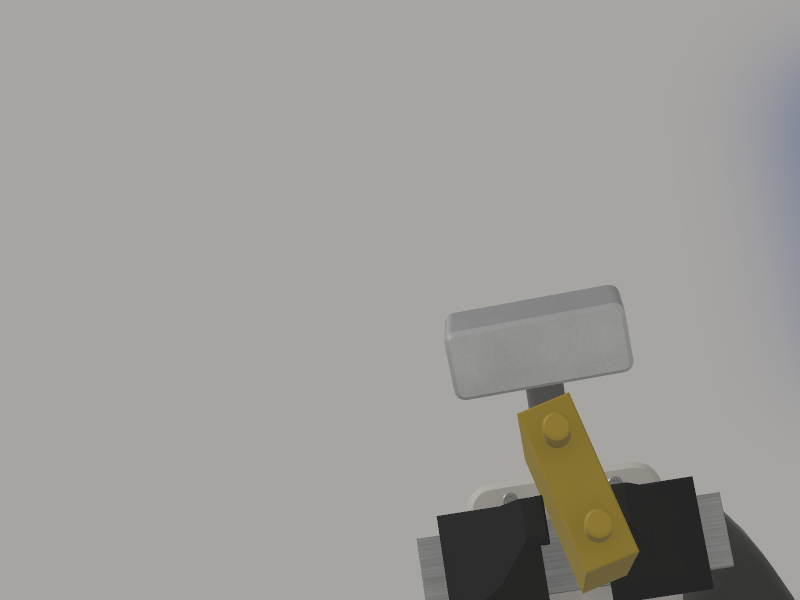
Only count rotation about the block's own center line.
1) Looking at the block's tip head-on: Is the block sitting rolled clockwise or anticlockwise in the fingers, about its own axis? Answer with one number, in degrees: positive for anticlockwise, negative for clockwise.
14
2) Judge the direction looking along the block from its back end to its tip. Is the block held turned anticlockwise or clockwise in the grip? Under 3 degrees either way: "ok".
clockwise
